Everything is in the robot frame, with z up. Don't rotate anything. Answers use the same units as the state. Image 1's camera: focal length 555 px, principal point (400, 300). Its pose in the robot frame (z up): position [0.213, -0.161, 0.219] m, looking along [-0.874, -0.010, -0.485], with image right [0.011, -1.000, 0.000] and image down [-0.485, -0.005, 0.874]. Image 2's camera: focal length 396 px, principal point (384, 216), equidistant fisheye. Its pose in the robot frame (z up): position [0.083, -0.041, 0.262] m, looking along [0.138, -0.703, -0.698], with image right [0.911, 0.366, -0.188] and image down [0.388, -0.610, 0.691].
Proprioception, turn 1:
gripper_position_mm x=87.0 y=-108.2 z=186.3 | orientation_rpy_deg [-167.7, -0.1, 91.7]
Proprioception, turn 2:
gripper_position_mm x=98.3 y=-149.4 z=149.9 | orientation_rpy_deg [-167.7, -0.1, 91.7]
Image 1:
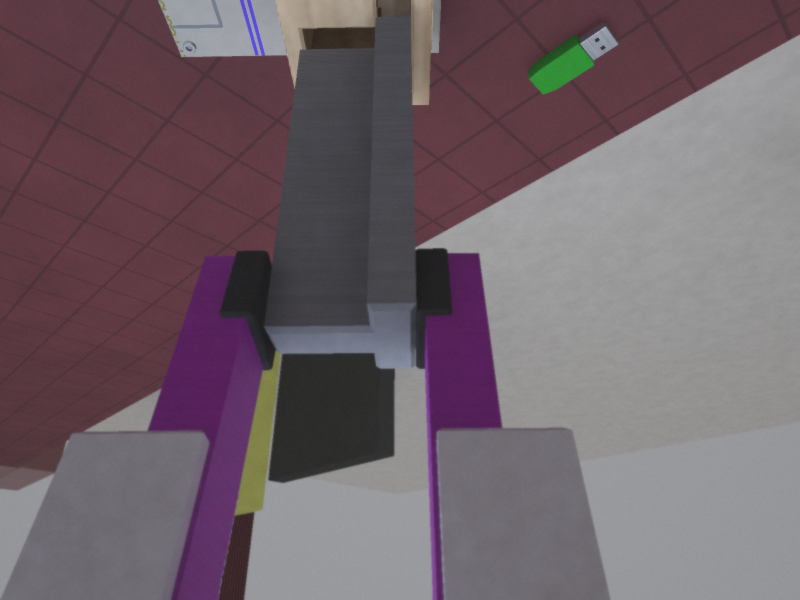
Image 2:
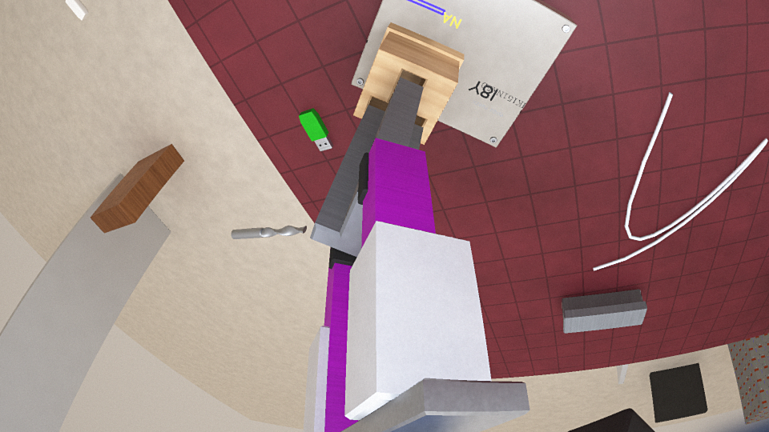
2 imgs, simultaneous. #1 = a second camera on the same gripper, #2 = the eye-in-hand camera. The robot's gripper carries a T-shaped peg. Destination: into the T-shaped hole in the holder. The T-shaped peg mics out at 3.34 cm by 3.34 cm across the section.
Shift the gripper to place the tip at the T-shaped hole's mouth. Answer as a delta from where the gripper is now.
x=0.0 y=0.0 z=-7.5

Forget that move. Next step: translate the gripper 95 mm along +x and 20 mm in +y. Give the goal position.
x=193.3 y=-129.4 z=149.9

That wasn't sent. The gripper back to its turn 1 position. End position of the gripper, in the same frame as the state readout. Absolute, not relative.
x=87.0 y=-108.2 z=186.3
